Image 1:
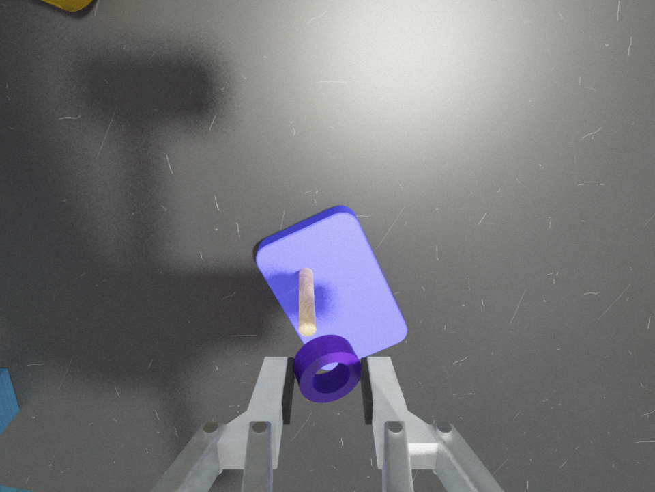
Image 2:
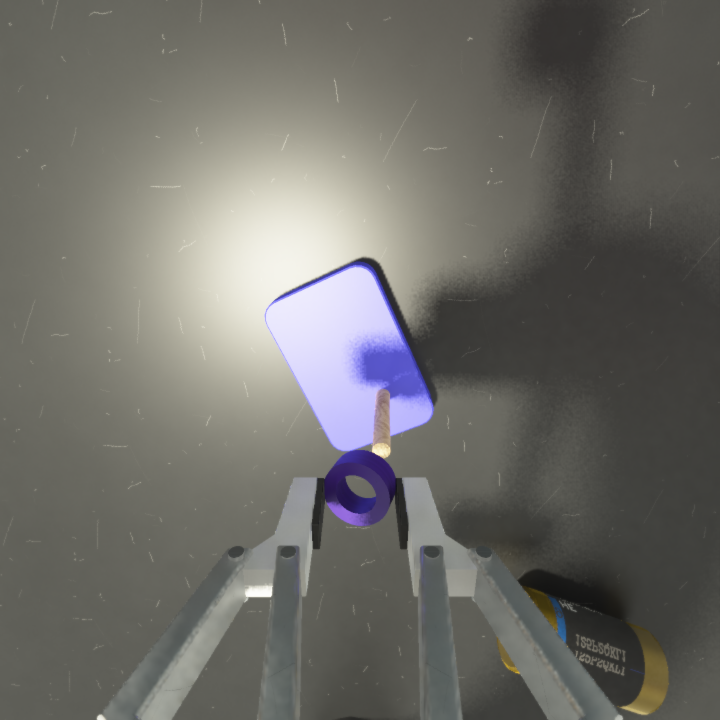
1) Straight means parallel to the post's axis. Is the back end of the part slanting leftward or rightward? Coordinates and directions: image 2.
It slants leftward.
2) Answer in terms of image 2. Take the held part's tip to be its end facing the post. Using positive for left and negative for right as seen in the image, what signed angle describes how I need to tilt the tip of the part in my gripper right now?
15°
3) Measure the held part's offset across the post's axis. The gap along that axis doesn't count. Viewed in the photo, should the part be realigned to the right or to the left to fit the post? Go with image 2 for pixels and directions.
Right
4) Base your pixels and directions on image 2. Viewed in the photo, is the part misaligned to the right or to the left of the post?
Left
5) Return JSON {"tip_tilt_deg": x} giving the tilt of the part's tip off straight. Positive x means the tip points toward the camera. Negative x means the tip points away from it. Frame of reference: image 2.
{"tip_tilt_deg": -5}
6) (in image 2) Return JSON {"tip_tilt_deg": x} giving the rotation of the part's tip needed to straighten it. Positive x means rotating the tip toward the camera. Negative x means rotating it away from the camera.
{"tip_tilt_deg": 5}
